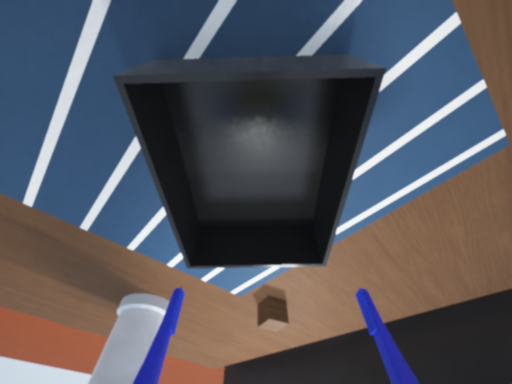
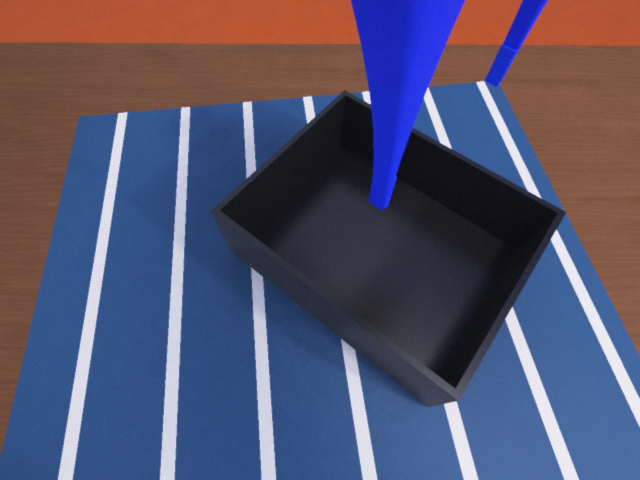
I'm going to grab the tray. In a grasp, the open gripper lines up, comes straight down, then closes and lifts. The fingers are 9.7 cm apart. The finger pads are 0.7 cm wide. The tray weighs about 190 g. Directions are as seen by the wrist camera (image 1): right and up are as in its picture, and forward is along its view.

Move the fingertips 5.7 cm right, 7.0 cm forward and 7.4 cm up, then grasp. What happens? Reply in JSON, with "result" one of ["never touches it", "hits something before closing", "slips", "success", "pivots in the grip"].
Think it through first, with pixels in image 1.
Open fingertips: (275, 169) and (385, 170)
Their height above the table: 2.2 cm
Way in: clear.
The fingers overlap it by 3.5 cm from their tips.
Width at the pads: 0.3 cm
Once gripped, the pads press on it head-on.
Weight: about 190 g
Center of mass: (253, 174), 6.9 cm horizontally from the middle of where it's gripped
The pads can hold that.
Answer: {"result": "success"}

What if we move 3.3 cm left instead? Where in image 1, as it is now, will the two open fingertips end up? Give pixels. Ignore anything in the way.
(124, 290) and (298, 291)

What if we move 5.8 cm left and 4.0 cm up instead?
(79, 218) and (254, 219)
